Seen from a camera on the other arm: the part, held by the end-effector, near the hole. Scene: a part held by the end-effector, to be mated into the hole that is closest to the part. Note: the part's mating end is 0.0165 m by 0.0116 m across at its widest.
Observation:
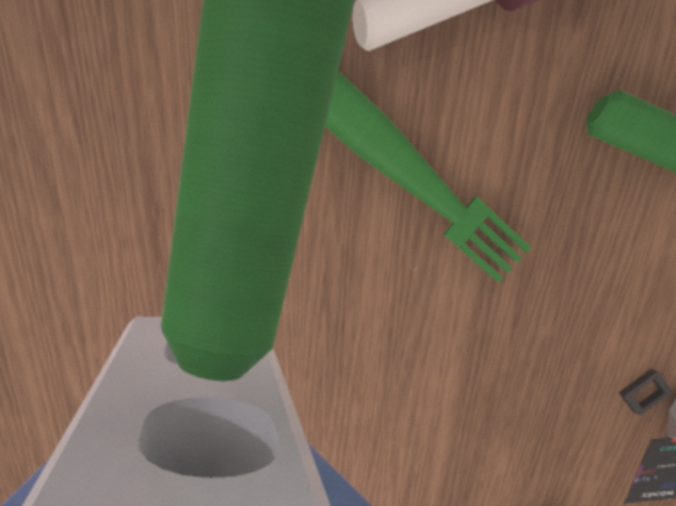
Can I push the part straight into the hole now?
No. Swing the part's back end 8° to the left, pivoting on its leading end. Move the part 3.3 mm toward the viewer. Then slide it straight in.
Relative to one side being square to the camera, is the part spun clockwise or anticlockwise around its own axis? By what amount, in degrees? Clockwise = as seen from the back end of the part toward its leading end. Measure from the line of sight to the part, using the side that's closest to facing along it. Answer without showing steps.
3° anticlockwise
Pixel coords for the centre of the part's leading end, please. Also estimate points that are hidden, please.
(210, 363)
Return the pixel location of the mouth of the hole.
(208, 431)
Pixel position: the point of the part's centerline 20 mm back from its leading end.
(248, 157)
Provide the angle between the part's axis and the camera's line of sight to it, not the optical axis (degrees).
71
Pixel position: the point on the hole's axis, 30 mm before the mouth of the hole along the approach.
(218, 106)
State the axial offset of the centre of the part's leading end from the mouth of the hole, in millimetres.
6.6
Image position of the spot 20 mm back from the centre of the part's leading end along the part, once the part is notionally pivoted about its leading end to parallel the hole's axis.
(216, 155)
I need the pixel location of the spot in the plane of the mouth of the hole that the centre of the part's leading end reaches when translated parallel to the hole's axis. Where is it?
(209, 418)
